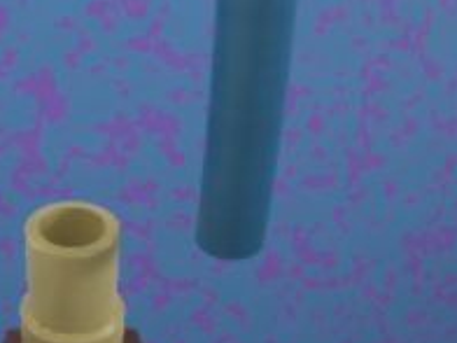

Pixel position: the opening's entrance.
(72, 226)
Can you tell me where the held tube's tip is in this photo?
(230, 238)
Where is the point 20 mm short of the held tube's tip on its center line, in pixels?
(244, 124)
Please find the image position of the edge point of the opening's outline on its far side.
(76, 207)
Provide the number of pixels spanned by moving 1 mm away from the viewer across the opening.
3.8
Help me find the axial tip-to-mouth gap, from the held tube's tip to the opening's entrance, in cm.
0.3
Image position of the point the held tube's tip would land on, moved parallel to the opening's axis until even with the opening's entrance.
(227, 252)
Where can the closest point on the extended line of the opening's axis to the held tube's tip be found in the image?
(72, 212)
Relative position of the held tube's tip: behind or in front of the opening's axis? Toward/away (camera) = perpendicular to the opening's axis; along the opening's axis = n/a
In front
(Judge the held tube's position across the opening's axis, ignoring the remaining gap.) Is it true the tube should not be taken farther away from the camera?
No
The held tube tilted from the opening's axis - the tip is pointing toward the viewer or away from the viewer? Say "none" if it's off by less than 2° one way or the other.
none
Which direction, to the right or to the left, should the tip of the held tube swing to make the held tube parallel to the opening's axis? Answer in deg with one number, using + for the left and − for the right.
0
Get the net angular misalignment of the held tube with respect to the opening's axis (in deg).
0
